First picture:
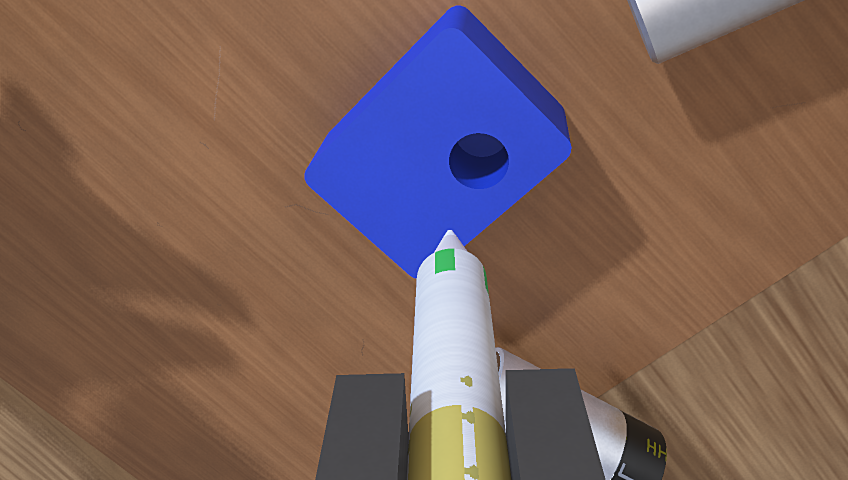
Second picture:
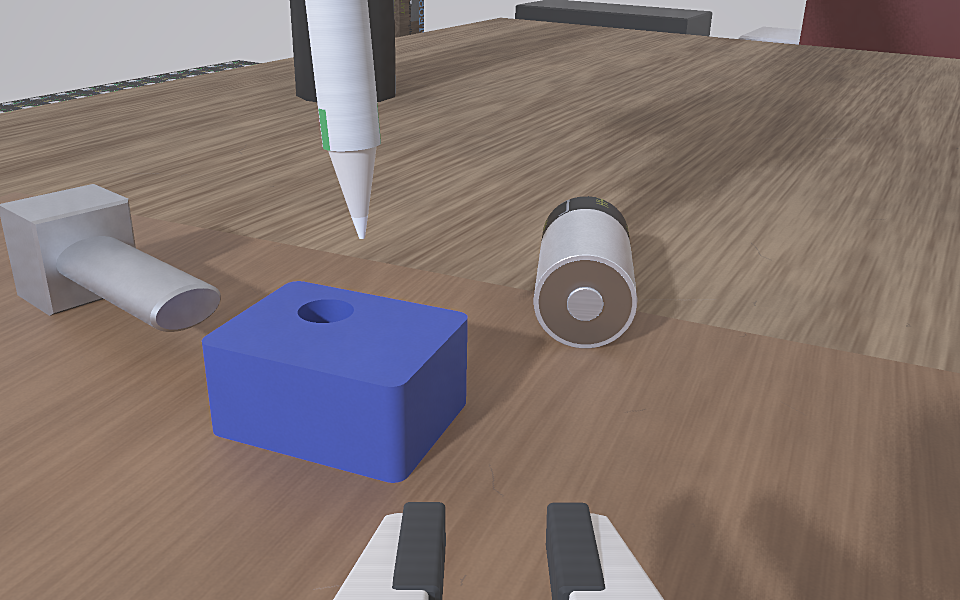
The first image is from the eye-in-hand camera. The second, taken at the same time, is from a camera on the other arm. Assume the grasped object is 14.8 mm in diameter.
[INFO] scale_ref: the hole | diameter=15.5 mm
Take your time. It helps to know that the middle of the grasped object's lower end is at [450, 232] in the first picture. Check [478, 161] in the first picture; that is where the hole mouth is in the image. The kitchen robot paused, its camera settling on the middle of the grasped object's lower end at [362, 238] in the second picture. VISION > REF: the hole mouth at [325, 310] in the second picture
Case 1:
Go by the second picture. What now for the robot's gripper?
Tilt the grasped object's tail end 4 degrees right and 4 degrees toward the camera, pivoting on its leading end. Move the grasped object 11 mm left and 3 mm away from the camera. Then push it straight in.
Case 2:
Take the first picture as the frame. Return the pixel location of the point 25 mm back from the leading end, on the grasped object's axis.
[451, 280]
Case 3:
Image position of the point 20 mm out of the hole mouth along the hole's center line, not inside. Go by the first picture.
[475, 192]
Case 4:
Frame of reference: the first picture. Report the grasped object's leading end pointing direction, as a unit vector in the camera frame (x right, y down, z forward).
[0.02, -0.42, 0.91]
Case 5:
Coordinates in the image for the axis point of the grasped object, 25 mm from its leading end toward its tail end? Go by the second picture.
[352, 144]
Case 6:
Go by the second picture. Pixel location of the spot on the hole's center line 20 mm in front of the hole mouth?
[322, 243]
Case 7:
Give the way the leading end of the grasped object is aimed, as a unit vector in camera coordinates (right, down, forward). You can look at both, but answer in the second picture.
[0.05, 0.93, 0.36]
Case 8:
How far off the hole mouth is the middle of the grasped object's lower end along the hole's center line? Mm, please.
22 mm
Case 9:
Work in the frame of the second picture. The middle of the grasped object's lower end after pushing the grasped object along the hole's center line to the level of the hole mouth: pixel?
[364, 314]
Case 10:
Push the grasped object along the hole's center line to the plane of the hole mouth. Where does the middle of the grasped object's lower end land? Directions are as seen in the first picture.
[455, 194]
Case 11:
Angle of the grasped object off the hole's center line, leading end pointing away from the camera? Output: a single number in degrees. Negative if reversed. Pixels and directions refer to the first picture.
3
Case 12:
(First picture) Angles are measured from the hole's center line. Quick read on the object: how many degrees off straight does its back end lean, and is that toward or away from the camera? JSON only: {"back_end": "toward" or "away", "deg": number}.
{"back_end": "toward", "deg": 3}
